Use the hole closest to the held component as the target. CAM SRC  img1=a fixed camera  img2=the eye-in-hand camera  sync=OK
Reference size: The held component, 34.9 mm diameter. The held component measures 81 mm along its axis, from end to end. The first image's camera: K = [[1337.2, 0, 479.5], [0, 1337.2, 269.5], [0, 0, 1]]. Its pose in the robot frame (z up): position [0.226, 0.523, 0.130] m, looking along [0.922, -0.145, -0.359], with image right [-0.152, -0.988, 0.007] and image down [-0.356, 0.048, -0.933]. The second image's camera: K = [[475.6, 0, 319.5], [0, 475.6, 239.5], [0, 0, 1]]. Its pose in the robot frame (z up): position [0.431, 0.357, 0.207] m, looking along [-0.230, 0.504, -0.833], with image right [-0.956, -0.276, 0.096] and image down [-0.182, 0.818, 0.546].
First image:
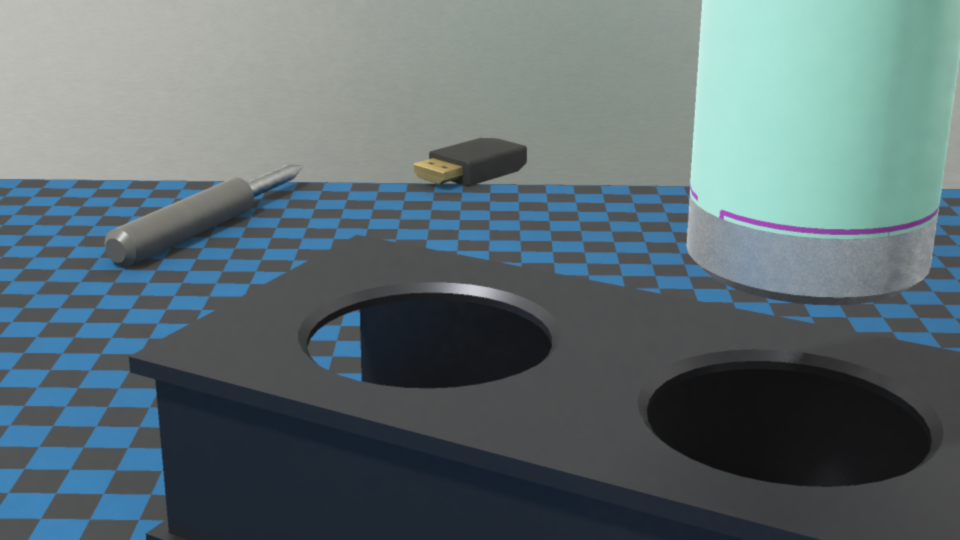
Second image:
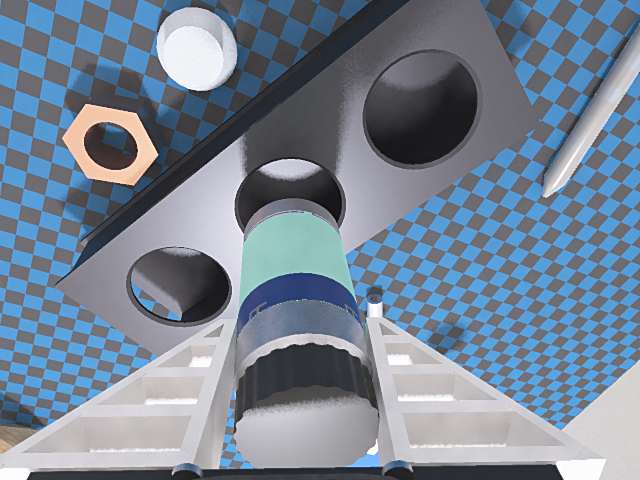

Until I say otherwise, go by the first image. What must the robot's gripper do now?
It's lined up and straight, so slide it straight in.
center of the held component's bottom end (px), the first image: (805, 265)
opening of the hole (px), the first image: (787, 410)
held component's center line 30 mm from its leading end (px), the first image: (825, 64)
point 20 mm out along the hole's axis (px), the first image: (799, 289)
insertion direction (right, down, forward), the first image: [-0.01, 0.93, 0.36]
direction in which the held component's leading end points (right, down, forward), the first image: [-0.01, 0.93, 0.36]
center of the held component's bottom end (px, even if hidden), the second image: (291, 237)
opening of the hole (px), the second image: (290, 209)
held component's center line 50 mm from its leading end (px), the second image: (300, 335)
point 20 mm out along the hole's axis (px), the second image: (293, 235)
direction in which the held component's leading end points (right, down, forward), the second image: [-0.10, -0.55, 0.83]
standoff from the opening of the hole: 23.5 mm
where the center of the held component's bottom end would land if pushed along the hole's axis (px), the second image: (289, 206)
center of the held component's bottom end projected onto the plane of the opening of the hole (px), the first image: (790, 407)
